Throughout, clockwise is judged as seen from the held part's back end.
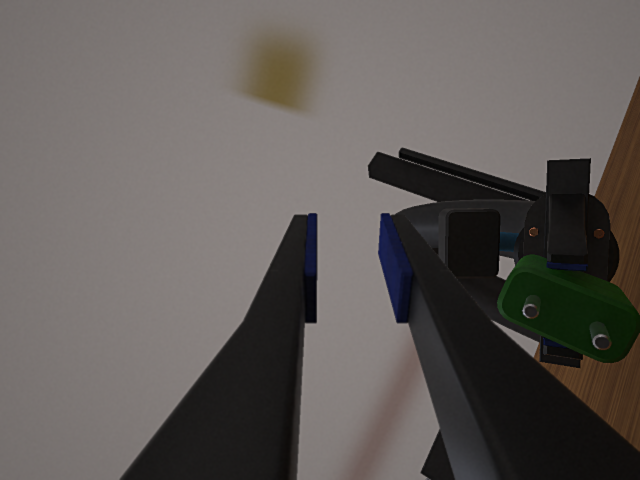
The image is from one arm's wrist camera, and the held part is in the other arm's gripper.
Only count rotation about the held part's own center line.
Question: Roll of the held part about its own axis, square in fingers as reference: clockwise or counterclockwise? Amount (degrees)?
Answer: 20 deg counterclockwise
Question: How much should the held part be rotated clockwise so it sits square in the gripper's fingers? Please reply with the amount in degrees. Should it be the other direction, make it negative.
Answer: 20
